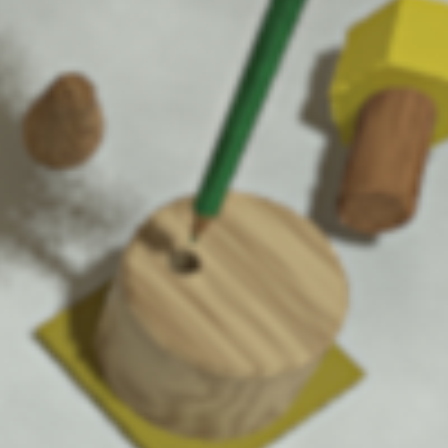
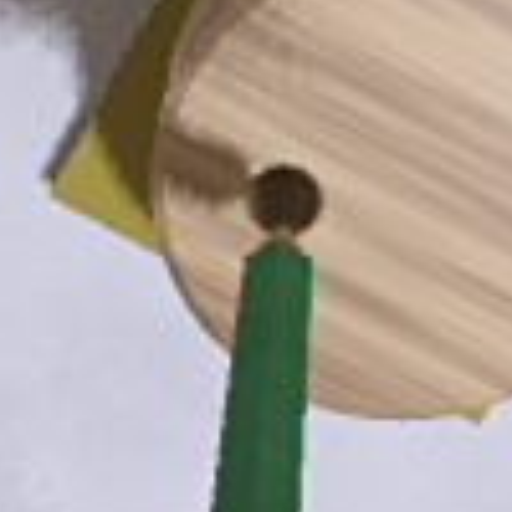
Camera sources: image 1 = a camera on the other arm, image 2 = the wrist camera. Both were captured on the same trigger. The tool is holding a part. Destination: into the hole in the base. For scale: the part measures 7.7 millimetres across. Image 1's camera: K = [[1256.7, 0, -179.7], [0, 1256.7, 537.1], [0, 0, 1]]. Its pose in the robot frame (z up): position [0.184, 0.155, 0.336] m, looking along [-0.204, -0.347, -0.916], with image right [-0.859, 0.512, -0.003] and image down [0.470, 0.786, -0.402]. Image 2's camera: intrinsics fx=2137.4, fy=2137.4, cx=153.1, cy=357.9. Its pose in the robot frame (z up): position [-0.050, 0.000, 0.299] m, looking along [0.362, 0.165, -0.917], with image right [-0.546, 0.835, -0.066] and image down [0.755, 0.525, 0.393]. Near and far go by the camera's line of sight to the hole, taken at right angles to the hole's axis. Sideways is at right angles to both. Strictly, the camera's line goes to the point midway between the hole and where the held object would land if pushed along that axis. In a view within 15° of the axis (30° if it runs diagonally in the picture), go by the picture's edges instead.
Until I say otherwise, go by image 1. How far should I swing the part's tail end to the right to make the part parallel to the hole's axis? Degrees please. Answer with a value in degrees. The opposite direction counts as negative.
1
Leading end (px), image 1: (192, 242)
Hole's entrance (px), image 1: (184, 261)
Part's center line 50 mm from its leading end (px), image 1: (252, 91)
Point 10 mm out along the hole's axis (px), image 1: (195, 235)
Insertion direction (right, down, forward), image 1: [0.00, 0.40, 0.92]
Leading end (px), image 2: (282, 225)
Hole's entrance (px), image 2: (283, 202)
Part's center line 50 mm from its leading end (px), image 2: (263, 438)
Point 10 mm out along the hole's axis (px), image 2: (282, 233)
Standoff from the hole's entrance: 7.4 mm
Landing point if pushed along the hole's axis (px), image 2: (283, 202)
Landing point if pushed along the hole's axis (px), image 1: (184, 261)
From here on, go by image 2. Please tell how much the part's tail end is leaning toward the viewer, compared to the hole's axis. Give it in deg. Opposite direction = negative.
-1
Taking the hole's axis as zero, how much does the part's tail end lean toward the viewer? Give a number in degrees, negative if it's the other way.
-1
